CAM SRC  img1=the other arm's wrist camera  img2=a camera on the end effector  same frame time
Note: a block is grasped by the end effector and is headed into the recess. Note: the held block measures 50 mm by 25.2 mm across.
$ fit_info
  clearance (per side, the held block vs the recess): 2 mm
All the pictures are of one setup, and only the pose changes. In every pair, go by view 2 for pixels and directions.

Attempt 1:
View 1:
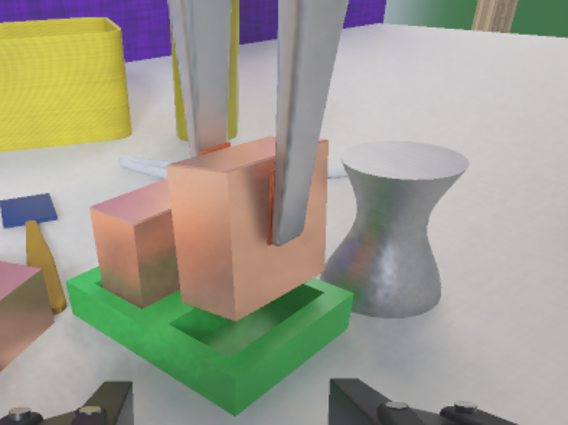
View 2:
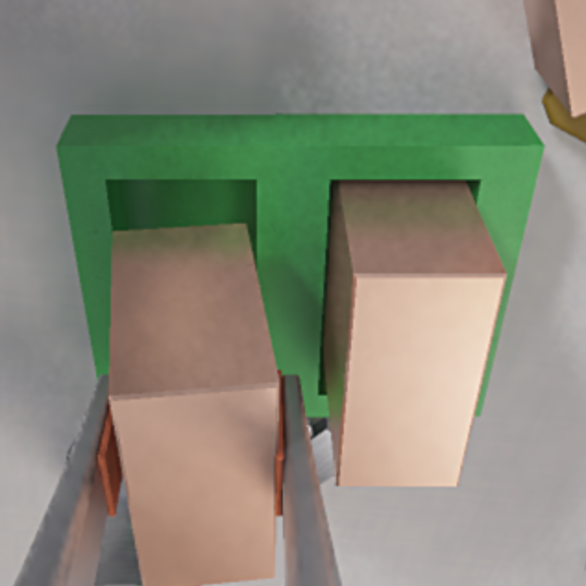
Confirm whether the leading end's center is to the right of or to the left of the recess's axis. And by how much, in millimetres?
1 mm right

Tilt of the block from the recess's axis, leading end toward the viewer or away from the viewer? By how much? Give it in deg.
2° toward
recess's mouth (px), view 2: (189, 299)
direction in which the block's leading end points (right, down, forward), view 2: [-0.12, -0.69, 0.71]

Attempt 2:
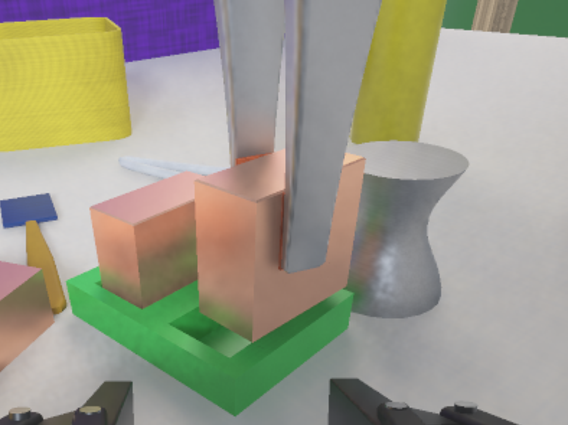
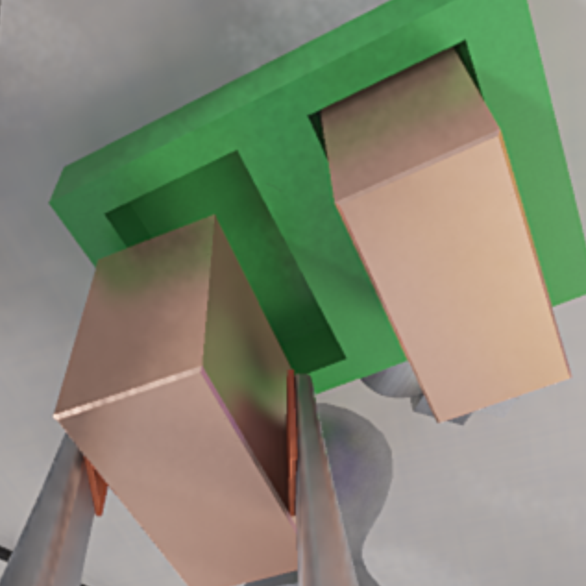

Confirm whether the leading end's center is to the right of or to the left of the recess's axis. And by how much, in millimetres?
5 mm left

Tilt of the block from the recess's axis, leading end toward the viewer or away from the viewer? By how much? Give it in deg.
0°
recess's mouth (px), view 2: (234, 291)
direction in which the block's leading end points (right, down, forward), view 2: [-0.01, -0.67, 0.75]

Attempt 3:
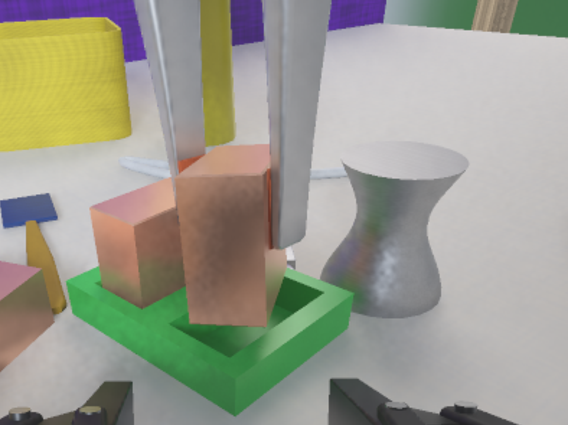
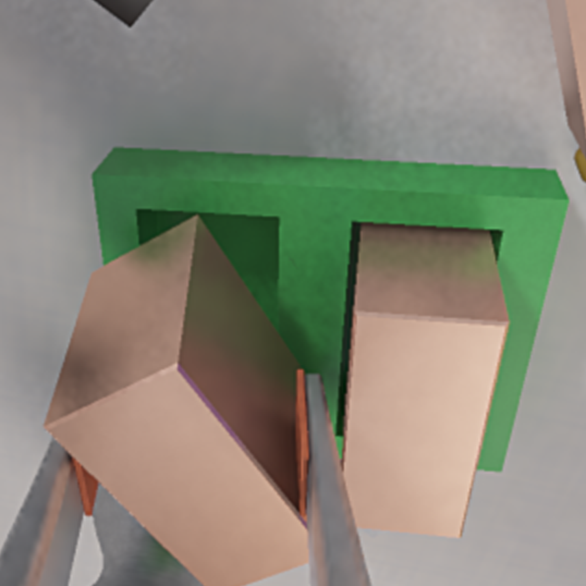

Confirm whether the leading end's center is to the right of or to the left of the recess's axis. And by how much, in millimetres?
0 mm

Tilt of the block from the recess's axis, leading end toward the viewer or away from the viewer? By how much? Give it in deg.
1° toward
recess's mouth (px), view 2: (211, 329)
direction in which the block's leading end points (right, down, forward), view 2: [0.00, -0.66, 0.75]

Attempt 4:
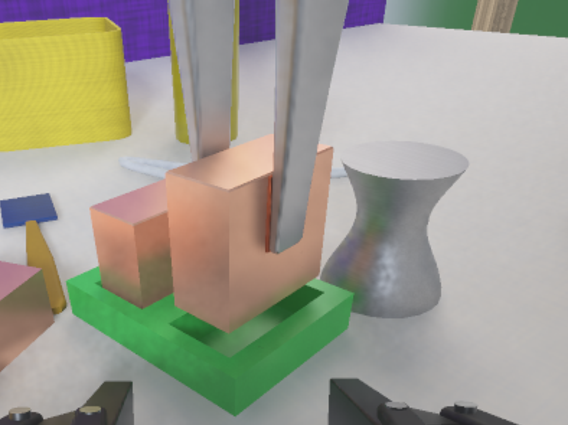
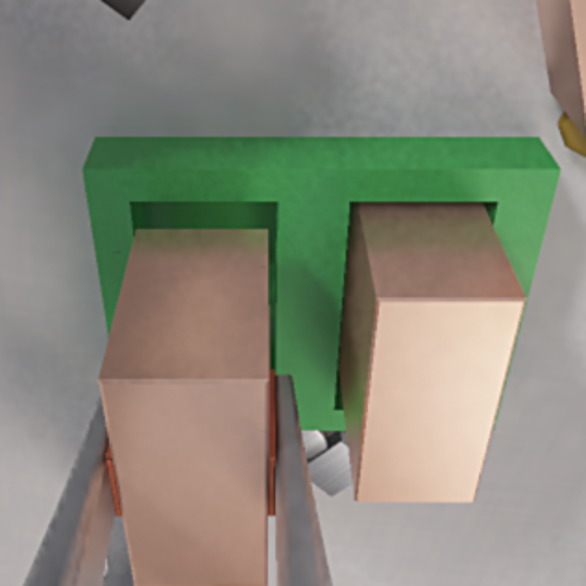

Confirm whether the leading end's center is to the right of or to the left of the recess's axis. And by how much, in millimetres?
0 mm

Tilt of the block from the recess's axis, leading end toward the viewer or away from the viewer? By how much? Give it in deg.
0°
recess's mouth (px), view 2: (209, 316)
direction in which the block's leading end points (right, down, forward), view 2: [0.00, -0.66, 0.75]

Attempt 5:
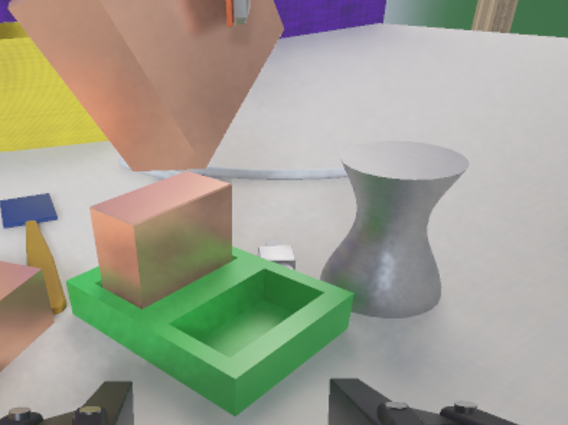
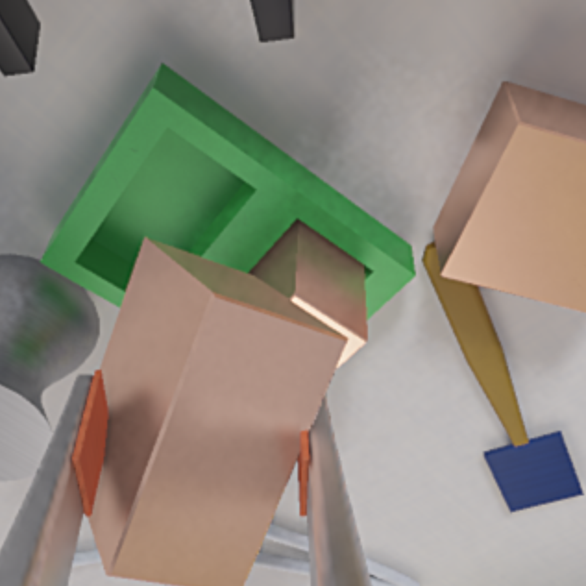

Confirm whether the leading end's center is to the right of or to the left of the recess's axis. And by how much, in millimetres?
8 mm right

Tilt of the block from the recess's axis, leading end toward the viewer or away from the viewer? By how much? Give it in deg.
28° away
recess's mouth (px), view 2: (161, 227)
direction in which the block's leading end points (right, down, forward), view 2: [-0.35, -0.38, 0.86]

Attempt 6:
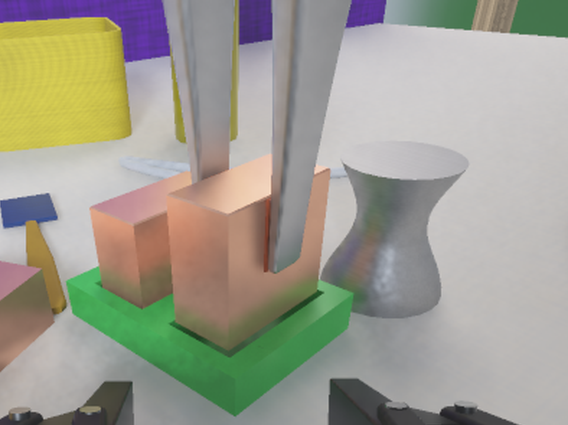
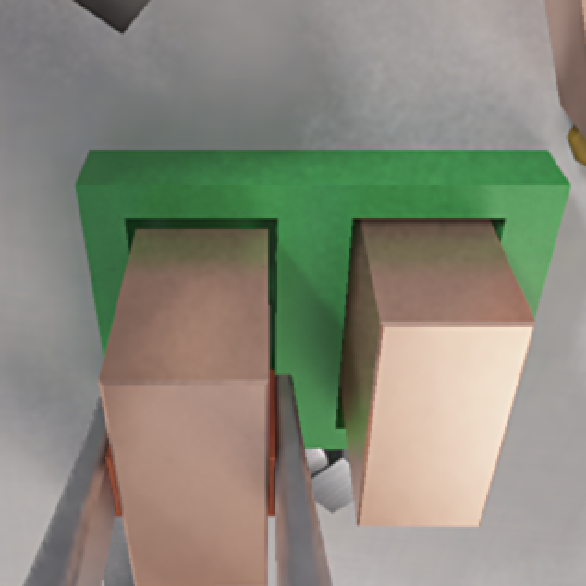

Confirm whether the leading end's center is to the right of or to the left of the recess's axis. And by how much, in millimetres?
0 mm

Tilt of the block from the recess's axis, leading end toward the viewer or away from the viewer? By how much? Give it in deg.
0°
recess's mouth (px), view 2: (207, 334)
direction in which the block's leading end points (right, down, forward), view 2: [0.00, -0.66, 0.75]
